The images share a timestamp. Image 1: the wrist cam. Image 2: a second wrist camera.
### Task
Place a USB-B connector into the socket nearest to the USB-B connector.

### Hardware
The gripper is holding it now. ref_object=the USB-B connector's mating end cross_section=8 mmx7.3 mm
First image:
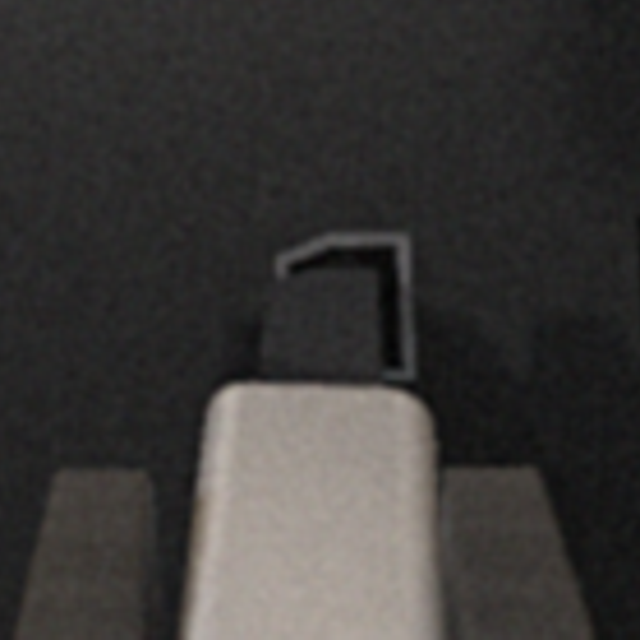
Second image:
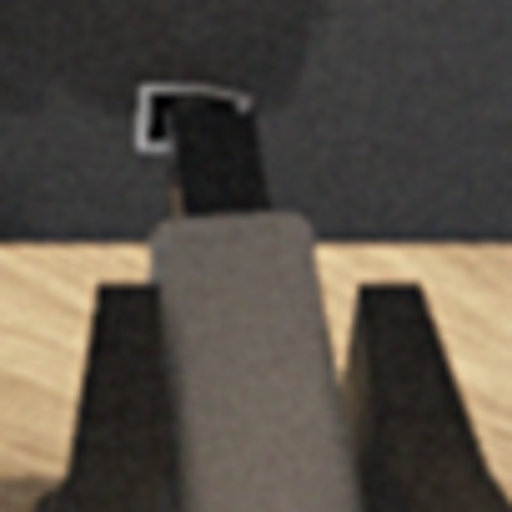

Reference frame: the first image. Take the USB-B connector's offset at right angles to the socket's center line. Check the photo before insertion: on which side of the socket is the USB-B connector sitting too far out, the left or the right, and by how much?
The left, 1.5 mm

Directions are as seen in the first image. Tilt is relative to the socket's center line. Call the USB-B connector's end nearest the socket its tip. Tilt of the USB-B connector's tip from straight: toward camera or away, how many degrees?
Toward, 8°

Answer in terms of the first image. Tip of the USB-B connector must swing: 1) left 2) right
1

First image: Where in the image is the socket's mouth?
(344, 307)

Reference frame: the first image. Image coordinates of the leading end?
(324, 322)

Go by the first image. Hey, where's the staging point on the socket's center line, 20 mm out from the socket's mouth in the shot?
(369, 502)

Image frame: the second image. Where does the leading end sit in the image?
(209, 135)

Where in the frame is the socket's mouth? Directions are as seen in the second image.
(192, 118)

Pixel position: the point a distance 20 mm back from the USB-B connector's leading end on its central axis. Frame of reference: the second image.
(239, 335)

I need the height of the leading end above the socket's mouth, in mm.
1.7

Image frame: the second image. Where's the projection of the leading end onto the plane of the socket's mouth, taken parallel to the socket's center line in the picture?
(209, 118)

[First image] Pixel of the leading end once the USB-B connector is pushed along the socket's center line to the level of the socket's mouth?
(323, 308)
